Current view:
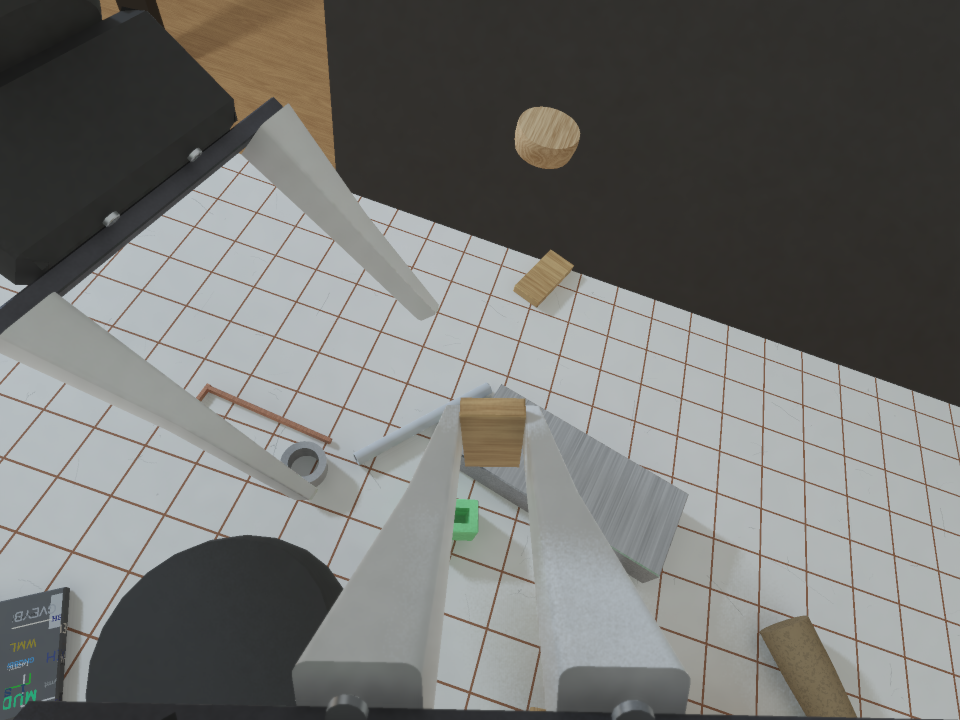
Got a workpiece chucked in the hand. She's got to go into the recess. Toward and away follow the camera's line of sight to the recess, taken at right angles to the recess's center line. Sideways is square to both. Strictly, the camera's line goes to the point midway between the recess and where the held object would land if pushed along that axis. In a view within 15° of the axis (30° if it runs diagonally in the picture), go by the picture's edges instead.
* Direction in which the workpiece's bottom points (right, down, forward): [0.01, 0.51, 0.86]
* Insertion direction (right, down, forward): [-0.17, 0.49, 0.85]
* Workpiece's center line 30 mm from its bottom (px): (492, 421)
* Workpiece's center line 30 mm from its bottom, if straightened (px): (512, 422)
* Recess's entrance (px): (448, 514)
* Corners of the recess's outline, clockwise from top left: (427, 506), (469, 508), (469, 523), (426, 521)
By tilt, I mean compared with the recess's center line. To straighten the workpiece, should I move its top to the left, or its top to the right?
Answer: Top to the right
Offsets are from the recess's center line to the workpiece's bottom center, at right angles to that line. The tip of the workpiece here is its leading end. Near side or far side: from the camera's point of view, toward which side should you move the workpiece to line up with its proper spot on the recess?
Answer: Near side
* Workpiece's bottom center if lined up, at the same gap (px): (473, 459)
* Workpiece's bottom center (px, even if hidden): (492, 459)
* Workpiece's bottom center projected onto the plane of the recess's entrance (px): (462, 514)
